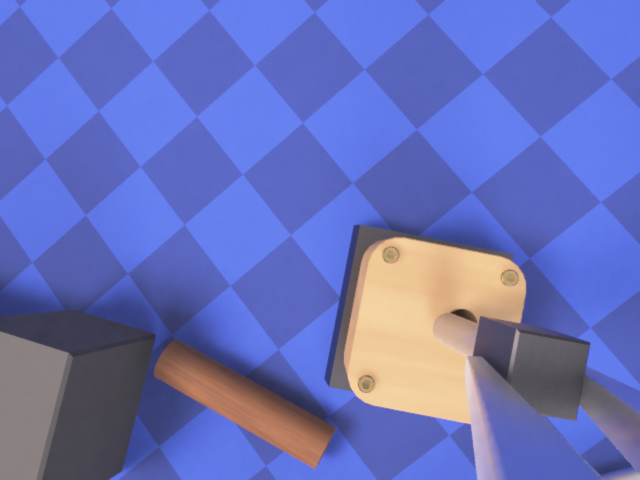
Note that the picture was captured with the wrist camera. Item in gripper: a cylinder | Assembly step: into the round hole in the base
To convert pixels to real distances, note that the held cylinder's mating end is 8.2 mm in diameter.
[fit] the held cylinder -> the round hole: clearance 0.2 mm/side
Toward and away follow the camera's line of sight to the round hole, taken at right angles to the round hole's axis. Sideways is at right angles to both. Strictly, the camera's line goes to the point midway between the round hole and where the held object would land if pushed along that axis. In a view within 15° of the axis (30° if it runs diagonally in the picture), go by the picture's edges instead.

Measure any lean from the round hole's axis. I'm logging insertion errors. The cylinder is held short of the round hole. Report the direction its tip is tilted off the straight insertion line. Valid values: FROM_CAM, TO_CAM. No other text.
TO_CAM
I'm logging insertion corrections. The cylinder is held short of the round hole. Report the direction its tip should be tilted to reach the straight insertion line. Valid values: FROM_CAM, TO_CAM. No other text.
FROM_CAM
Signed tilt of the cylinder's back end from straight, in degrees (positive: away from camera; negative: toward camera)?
+7°
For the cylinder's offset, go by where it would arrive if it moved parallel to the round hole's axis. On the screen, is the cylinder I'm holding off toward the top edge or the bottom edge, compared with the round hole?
bottom
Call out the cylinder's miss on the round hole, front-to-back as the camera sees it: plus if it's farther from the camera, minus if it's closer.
-4.0 mm
